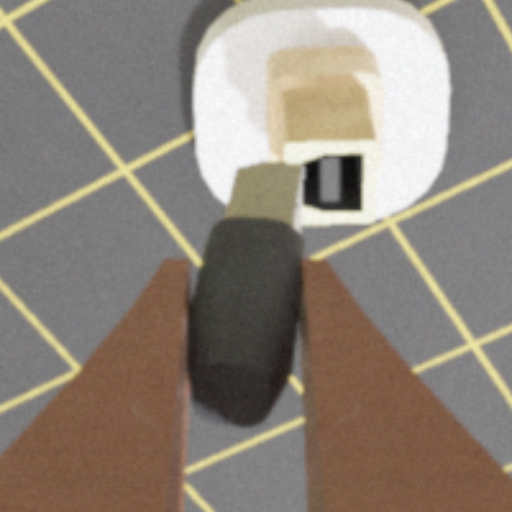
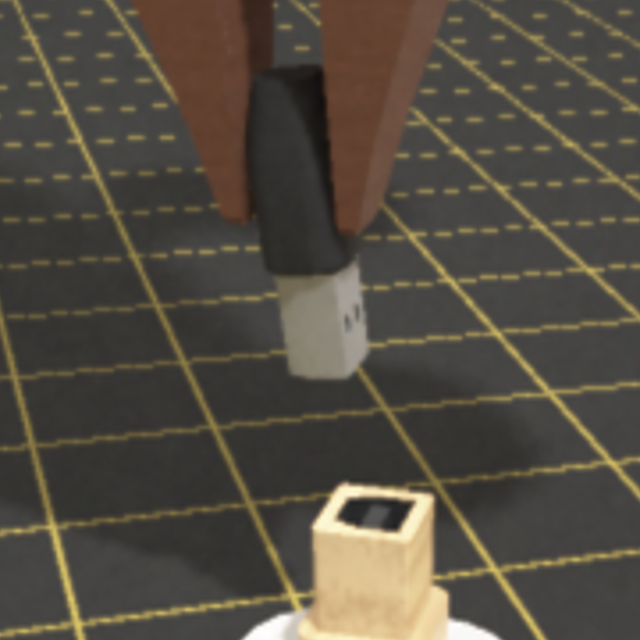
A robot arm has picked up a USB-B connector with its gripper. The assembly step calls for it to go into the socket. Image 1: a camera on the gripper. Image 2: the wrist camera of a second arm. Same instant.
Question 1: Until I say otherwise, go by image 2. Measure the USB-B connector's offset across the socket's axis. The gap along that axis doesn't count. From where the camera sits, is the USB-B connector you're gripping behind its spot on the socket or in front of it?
Behind
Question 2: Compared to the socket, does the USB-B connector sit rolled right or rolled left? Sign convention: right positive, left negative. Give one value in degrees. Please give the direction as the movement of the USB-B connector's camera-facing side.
-1.7
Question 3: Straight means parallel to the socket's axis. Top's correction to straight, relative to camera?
2.4° toward the camera.
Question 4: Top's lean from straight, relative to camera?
2.4° away from the camera.
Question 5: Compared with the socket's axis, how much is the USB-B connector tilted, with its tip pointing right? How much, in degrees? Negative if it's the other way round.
+6.5
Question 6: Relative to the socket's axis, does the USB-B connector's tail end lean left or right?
left
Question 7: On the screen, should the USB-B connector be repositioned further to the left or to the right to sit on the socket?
It should be repositioned further to the right.
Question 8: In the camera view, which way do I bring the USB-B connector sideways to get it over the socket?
To the right
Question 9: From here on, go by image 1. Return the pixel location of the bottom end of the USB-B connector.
[269, 190]
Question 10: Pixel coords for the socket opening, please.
[330, 183]
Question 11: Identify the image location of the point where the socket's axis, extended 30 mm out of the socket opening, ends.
[348, 350]
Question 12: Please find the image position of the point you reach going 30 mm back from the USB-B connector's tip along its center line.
[233, 379]
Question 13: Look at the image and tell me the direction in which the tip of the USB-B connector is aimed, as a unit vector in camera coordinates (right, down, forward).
[0.12, -0.52, 0.84]
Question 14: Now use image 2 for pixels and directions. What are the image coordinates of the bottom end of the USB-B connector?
[328, 366]
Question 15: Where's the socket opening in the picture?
[374, 512]
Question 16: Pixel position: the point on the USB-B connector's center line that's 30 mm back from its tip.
[290, 92]
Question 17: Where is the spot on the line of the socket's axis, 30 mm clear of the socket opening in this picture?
[372, 251]
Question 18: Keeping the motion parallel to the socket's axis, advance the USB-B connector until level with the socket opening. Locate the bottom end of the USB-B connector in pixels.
[330, 473]
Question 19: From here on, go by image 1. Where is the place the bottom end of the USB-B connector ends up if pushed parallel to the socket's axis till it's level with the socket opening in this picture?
[267, 126]
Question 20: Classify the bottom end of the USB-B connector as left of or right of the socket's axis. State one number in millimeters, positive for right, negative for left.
-7
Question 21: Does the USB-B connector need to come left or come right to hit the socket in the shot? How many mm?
Right, 7 mm
